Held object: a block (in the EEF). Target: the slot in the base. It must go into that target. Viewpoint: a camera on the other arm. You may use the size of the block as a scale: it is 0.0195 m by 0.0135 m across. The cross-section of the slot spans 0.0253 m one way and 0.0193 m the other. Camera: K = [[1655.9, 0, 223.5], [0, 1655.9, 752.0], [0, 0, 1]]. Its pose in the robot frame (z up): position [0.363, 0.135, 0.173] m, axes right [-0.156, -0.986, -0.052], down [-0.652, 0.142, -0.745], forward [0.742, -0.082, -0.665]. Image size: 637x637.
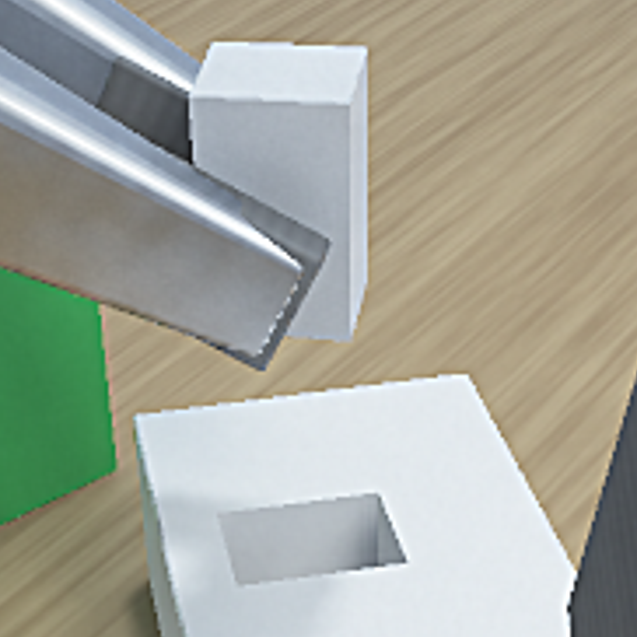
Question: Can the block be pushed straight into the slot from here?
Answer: No. Swing the block's top 8° away from the camera, pivoting on its tip. Turn it 21° counterclockwise, as seen from its top. Shift the block 2.3 mm right and 3.2 mm towards the camera. Then slide it straight in.
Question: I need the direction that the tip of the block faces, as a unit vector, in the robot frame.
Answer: [0.13, -0.03, -0.99]
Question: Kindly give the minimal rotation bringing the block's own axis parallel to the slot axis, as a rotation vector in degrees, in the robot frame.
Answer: [2, 7, 0]
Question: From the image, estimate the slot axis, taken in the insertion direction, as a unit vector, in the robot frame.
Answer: [0.00, 0.00, -1.00]
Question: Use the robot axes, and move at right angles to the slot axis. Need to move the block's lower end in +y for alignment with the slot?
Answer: No
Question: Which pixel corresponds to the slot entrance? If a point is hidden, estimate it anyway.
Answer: (310, 537)
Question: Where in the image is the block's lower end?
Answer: (288, 307)
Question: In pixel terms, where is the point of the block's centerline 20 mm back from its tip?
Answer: (282, 173)
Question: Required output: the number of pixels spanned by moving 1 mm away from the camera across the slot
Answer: 3.8
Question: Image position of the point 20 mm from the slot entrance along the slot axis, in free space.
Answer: (307, 419)
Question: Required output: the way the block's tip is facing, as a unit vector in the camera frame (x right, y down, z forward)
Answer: [0.06, 0.65, 0.76]
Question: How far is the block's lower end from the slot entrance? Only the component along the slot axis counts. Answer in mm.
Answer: 35.6 mm
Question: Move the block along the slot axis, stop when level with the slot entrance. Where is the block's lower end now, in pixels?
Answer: (294, 526)
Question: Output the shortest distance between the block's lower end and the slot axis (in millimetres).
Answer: 4.0
